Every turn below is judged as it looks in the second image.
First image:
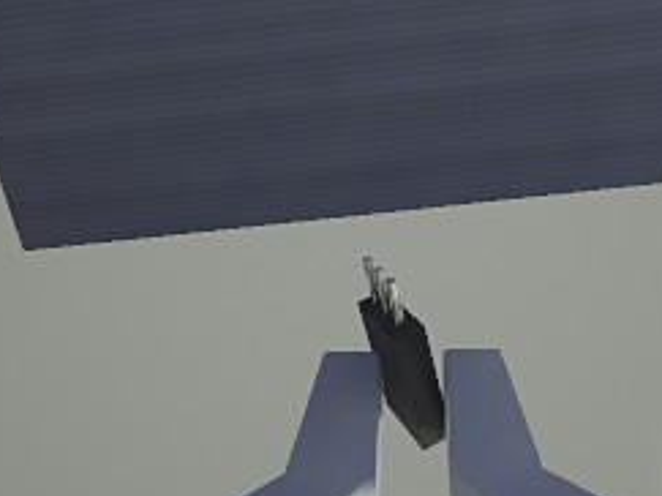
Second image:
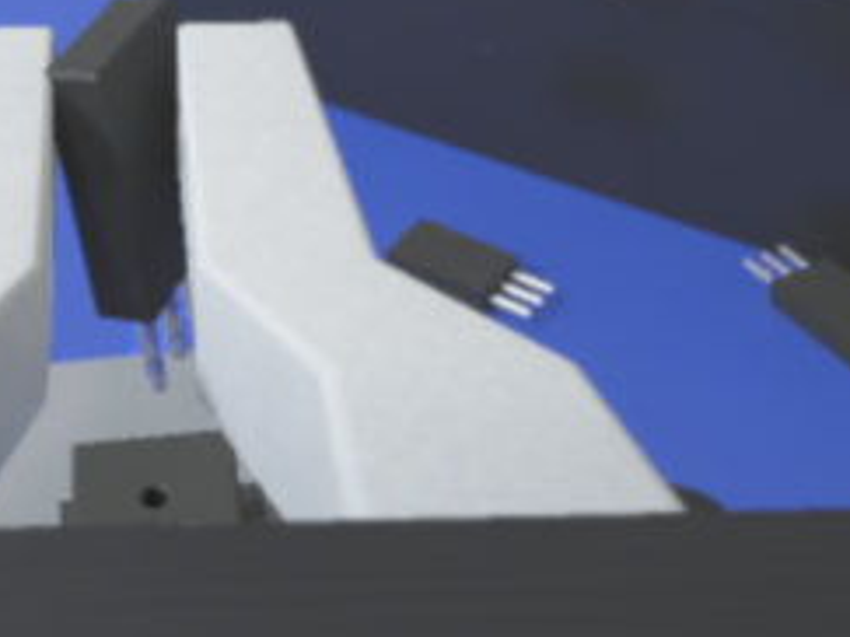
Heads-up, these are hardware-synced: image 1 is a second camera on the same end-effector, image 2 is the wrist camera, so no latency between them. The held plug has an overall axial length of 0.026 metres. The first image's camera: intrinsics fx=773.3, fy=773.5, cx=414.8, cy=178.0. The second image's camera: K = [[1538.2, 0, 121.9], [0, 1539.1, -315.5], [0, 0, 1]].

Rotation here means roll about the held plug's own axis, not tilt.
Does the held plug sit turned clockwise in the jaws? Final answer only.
yes

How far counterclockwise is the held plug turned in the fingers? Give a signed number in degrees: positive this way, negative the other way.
-27
